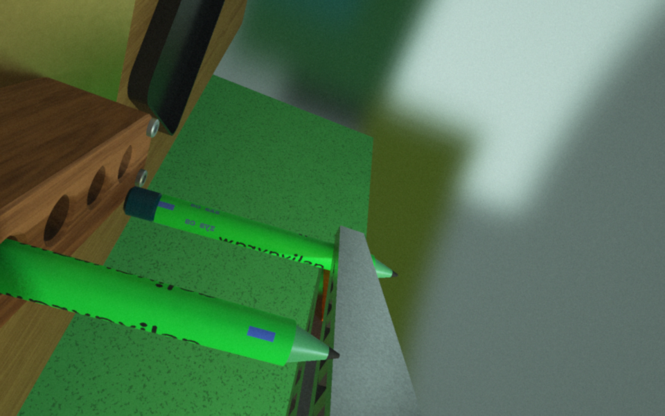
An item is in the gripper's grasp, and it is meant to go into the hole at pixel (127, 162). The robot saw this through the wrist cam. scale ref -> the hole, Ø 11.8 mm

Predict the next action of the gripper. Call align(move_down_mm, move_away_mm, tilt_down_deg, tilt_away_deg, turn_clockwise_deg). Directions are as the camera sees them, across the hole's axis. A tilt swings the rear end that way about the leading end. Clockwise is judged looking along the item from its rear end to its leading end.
align(-11.4, -3.9, 2, -2, 0)
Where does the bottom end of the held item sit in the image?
(127, 199)
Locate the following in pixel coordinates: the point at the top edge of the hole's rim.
(133, 146)
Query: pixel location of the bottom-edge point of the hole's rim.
(121, 179)
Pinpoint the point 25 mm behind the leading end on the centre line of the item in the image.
(202, 220)
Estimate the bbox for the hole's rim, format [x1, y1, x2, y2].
[119, 145, 135, 179]
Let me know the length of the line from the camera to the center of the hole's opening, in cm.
15.1 cm
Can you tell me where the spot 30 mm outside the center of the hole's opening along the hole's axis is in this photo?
(218, 193)
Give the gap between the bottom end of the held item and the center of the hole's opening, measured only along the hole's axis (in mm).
3
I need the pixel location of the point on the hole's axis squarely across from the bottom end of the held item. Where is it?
(137, 166)
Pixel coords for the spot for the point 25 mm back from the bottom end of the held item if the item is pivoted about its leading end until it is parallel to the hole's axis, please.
(201, 223)
